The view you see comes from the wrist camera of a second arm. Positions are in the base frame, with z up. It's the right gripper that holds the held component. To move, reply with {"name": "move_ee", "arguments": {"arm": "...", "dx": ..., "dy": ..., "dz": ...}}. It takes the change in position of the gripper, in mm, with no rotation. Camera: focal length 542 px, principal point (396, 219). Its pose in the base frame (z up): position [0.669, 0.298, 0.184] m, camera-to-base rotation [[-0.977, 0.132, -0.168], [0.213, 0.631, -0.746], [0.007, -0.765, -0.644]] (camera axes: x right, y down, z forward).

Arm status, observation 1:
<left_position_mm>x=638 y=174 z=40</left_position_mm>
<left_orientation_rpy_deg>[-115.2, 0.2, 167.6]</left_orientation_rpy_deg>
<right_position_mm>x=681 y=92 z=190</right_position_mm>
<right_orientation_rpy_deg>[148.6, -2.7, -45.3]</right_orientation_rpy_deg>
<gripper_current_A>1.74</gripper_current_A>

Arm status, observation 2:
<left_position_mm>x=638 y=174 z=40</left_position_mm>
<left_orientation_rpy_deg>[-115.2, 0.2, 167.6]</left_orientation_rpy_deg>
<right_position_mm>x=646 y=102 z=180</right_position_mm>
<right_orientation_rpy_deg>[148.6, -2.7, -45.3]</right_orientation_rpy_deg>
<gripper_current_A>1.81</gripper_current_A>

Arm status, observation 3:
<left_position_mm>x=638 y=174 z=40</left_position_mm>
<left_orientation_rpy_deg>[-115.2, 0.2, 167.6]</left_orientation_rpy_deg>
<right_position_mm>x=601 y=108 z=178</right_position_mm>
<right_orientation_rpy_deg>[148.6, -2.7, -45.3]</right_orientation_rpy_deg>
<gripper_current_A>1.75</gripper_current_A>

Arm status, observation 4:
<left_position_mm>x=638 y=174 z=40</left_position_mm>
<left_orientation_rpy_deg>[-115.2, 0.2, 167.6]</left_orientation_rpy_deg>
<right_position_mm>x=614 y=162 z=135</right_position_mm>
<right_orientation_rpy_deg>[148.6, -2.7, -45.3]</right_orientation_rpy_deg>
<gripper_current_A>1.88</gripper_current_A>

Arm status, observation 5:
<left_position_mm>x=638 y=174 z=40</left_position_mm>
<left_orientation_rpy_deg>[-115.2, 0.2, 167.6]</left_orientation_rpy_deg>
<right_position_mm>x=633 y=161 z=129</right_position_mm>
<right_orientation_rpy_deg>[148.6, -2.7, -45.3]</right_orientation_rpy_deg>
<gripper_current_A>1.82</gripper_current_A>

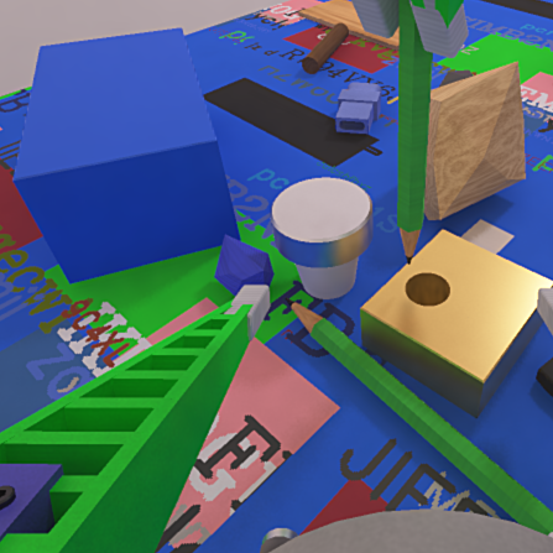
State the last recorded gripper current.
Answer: 1.82 A
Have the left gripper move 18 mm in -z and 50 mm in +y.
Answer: {"name": "move_ee", "arguments": {"arm": "left", "dx": 0, "dy": 50, "dz": -18}}
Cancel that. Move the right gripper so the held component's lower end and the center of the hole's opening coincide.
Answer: {"name": "move_ee", "arguments": {"arm": "right", "dx": -7, "dy": 5, "dz": -10}}
